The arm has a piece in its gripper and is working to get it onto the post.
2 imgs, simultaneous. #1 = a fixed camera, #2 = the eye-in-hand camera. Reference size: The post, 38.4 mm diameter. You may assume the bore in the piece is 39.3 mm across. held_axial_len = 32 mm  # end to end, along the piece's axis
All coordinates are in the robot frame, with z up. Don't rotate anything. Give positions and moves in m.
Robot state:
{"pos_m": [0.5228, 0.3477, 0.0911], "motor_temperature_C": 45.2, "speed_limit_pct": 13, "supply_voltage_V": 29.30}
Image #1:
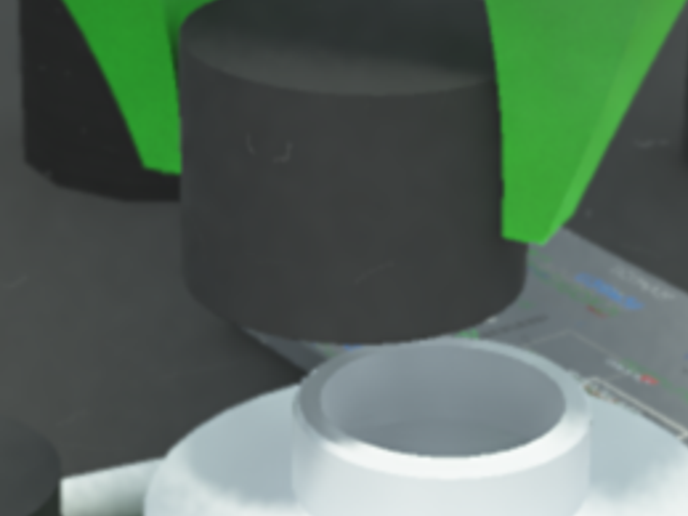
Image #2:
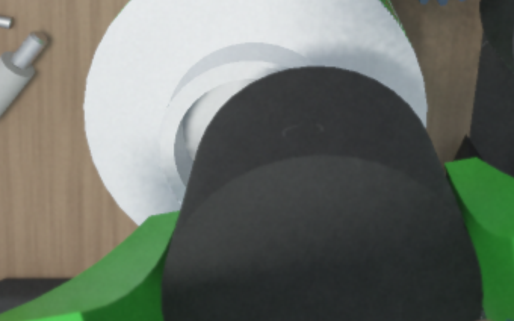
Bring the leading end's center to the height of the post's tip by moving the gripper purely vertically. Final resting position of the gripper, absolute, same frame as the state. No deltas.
[0.5228, 0.3477, 0.0754]
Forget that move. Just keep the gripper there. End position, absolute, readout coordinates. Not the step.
[0.5228, 0.3477, 0.0911]
